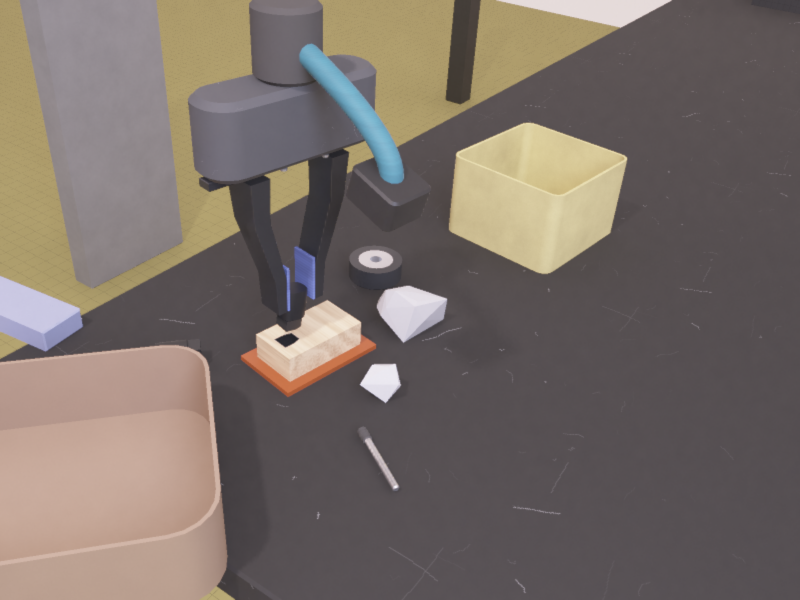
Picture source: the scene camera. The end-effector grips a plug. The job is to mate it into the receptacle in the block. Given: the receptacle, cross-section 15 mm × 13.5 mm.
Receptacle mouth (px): (287, 339)
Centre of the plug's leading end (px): (289, 325)
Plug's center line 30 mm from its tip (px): (293, 290)
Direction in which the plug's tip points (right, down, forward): [-0.17, 0.87, 0.47]
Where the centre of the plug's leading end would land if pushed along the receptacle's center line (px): (289, 338)
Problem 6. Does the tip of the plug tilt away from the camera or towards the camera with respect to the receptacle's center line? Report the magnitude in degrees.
Towards, 5°
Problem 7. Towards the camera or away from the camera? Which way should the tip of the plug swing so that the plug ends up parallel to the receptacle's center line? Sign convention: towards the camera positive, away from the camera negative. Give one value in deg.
-5
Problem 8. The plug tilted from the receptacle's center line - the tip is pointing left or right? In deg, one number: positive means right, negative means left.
-7
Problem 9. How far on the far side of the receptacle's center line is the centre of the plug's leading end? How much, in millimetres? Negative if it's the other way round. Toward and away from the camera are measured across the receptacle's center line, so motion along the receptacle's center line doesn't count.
+1.8
